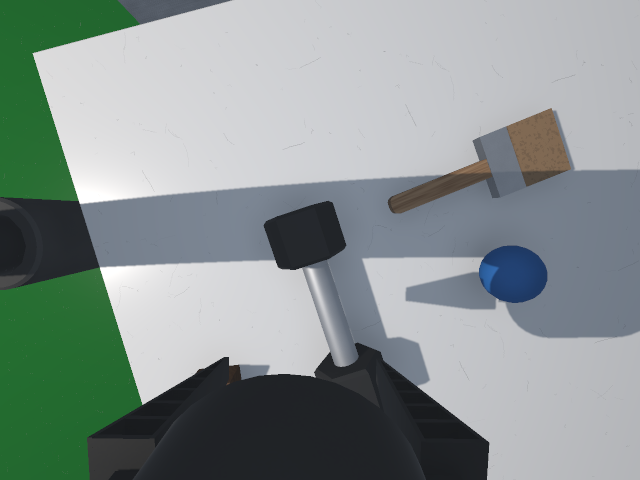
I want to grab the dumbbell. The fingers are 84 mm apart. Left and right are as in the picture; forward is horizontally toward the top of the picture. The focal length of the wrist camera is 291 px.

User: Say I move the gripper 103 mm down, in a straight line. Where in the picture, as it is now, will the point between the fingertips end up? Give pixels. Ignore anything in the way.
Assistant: (309, 309)

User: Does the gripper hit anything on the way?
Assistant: No.

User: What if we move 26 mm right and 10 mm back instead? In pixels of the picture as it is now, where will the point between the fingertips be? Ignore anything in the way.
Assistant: (347, 385)

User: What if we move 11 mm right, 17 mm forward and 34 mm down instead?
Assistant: (322, 318)

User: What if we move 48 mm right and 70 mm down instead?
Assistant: (367, 322)

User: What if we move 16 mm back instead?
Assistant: (302, 394)

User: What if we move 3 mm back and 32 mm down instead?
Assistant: (305, 347)

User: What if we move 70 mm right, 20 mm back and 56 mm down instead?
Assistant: (399, 355)

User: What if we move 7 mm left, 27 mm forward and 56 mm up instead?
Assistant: (273, 379)
